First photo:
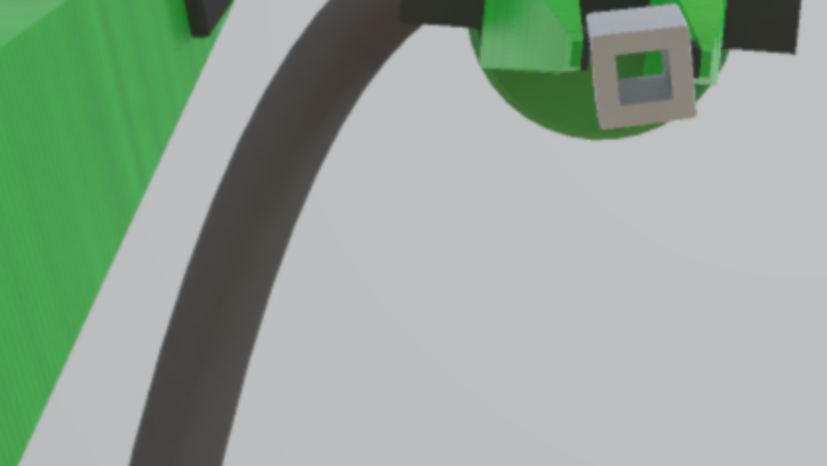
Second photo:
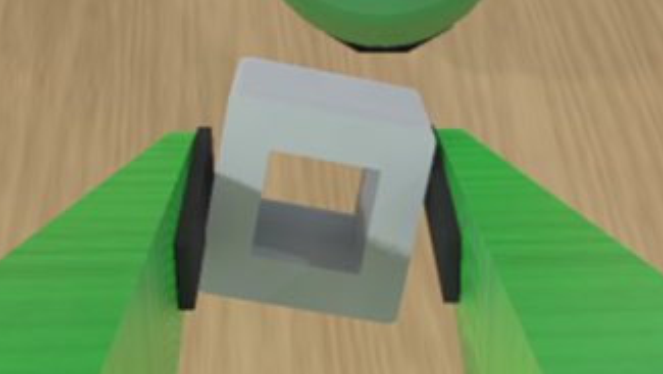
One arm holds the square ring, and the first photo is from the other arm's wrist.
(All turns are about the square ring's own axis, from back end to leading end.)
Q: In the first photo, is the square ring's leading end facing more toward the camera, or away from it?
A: toward

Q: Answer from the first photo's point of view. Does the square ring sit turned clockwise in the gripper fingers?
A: no

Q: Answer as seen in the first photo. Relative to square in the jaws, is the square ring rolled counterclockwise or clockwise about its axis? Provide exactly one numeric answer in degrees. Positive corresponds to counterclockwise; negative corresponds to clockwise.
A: 11.7
